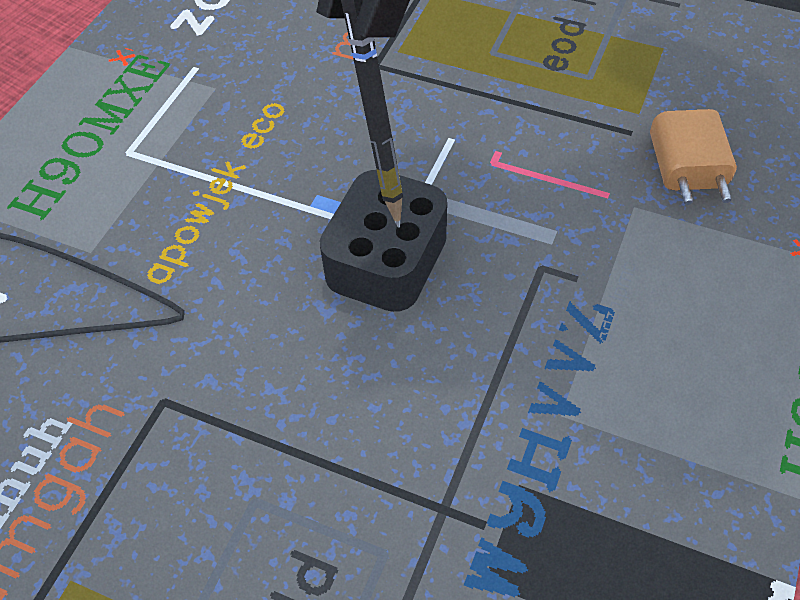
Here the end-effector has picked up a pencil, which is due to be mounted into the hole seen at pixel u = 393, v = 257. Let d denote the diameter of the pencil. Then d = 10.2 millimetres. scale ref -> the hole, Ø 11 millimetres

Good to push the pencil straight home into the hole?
Not yet. Tilt the pencil's top 6° right and 5° closer to the camera, pivoting on its bottom. Shift the pencil 2.9 mm left and 8.5 mm closer to the camera. Then guide it straight in.
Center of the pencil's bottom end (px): (398, 226)
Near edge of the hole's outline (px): (394, 266)
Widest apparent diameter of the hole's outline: 24 px
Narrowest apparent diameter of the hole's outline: 19 px
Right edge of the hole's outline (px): (405, 256)
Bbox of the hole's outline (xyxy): [381, 247, 405, 266]
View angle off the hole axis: 37°
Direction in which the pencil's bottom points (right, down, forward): [0.14, 0.63, 0.76]
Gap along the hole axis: 11.1 mm
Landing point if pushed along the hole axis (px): (399, 242)
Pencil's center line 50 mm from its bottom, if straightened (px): (395, 148)
